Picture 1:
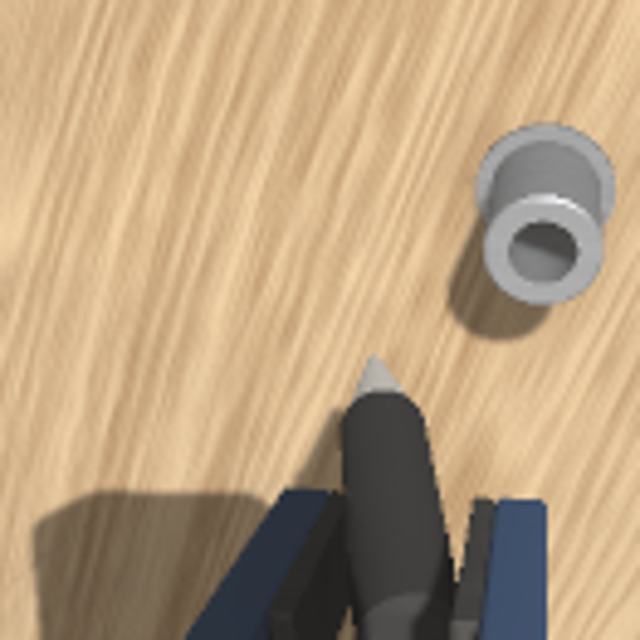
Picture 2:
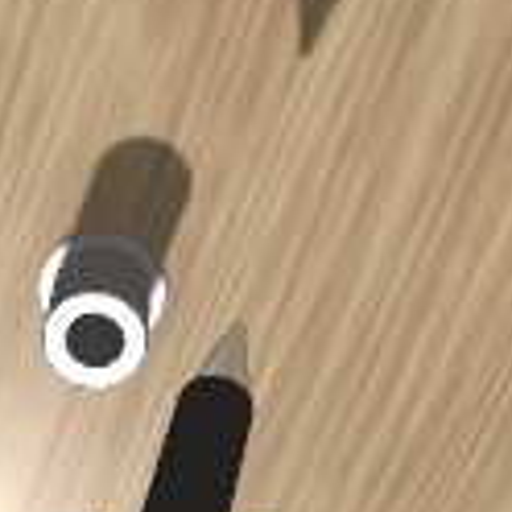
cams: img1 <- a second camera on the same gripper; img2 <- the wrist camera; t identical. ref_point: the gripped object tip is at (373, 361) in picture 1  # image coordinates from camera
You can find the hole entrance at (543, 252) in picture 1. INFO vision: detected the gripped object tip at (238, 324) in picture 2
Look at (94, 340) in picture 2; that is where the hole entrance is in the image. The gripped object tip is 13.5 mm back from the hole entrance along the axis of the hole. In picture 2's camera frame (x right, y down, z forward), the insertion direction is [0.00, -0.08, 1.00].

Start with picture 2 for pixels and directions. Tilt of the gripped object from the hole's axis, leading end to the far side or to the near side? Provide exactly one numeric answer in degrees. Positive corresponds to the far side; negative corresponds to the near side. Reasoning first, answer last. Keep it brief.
Leading end at (238, 324)
30 mm back along its center line: (200, 460)
If it were straight, that would be at (249, 428)
The difference has a component of 35.9 px to the far side
At about 8.3 px/mm, that's 35.9 / 8.3 = 4.3 mm
Its back end leans asin(4.3 / 30) = 8° that way, so its leading end points to the near side
=> -8
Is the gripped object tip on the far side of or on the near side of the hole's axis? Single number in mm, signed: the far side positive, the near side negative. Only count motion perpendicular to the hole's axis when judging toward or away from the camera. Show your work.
Picture 2: leading end at (238, 324), hole at (94, 340)
Picture 1: leading end at (373, 361), hole at (543, 252)
Let g be the gap along the axis, d the offset away from picture 2's camera, and s the offset to the right in picture 2
s ≈ 18.5 mm
In picture 2 it looks -4.6 mm out along the axis: 0.39 g + 0.92 d - 0.11 s = -4.6
In picture 1 it looks 13.0 mm out along the axis: 0.42 g - 0.91 d - 0.02 s = 13.0
Solving: g = 13.4 mm, d = -8.5 mm
=> -8.5
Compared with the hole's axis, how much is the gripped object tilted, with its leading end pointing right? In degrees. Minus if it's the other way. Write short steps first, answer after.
Leading end at (238, 324)
30 mm back along its center line: (200, 460)
If it were straight, that would be at (249, 428)
The difference has a component of 47.2 px left
At about 9.49 px/mm, that's 47.2 / 9.49 = 5.0 mm
Its back end leans asin(5.0 / 30) = 10° that way, so its leading end points right
=> 10
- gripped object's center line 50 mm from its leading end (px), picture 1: (403, 581)
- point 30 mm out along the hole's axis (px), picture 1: (538, 378)
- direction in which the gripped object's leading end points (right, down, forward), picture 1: [-0.20, -0.39, 0.90]
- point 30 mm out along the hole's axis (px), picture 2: (80, 437)
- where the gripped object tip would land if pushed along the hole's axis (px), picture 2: (234, 287)
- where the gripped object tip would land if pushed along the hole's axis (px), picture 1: (387, 307)
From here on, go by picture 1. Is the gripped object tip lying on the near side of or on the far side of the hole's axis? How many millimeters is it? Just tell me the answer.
far side, 10.4 mm
